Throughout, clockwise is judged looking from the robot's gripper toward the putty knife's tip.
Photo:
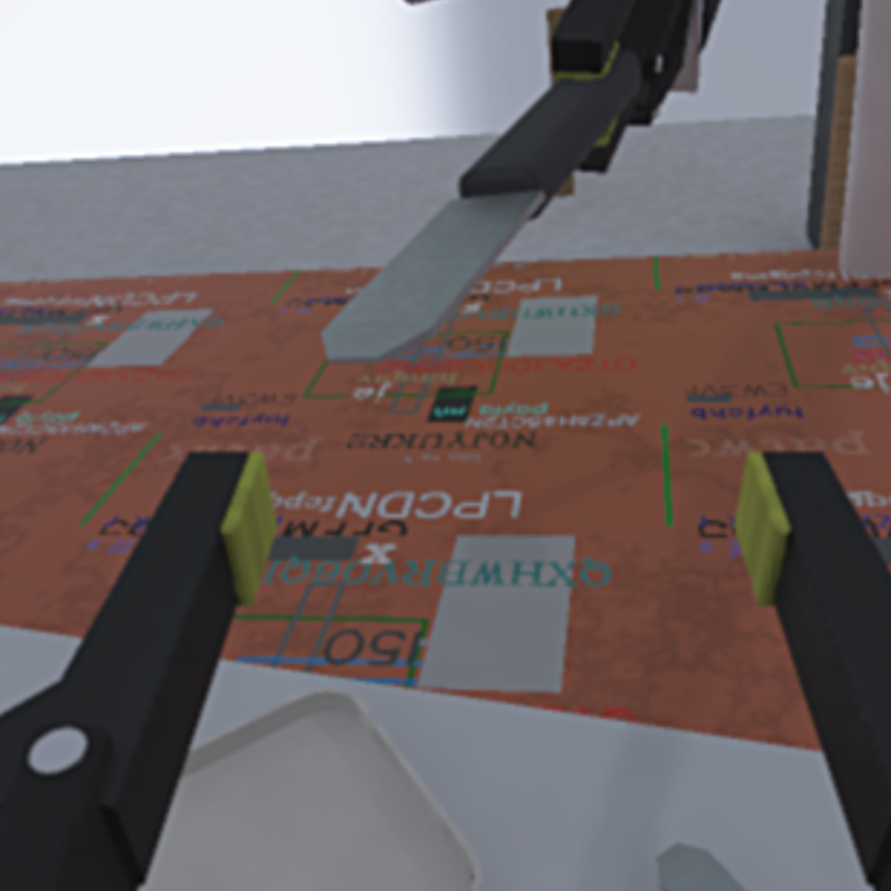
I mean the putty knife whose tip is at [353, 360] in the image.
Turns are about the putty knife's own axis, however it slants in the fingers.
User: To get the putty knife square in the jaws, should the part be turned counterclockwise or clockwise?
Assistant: Counterclockwise

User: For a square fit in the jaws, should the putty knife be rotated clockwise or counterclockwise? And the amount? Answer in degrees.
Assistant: 12° counterclockwise

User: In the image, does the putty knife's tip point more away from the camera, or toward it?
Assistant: Toward
